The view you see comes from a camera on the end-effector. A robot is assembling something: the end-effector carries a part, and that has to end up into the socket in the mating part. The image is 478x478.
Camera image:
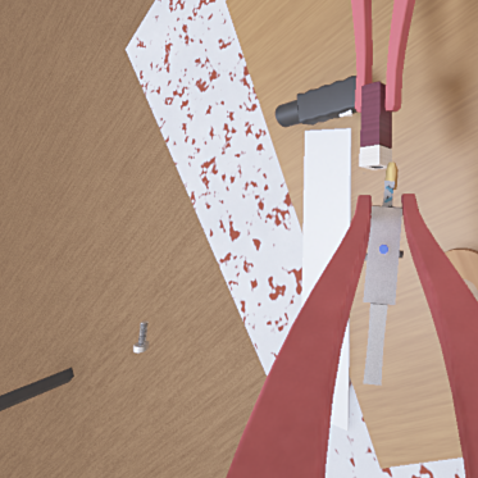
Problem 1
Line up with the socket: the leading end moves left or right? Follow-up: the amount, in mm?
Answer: 6.4 mm left
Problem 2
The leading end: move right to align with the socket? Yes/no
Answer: no
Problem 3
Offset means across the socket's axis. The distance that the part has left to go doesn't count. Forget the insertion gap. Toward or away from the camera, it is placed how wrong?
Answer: Too much toward the camera
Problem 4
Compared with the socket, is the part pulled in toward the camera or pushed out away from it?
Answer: Pulled in
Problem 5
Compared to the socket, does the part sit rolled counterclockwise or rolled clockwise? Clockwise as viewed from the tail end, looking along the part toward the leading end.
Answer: clockwise
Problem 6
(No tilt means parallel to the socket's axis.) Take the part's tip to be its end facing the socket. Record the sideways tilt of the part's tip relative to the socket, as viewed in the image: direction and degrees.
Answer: Right, 5°
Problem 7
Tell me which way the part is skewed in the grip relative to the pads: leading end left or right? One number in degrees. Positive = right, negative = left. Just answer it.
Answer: 7
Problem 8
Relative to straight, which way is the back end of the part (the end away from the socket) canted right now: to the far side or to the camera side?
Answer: Far side
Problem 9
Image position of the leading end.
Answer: [391, 162]
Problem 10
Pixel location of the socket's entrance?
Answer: [375, 167]
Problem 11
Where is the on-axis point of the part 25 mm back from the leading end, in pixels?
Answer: [385, 227]
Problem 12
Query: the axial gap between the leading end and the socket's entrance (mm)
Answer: 1.5
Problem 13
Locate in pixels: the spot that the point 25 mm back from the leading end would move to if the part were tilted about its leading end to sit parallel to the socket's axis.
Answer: [391, 227]
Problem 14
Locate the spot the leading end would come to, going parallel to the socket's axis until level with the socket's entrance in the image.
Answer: [391, 158]
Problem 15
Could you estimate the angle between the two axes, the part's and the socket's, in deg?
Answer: 8
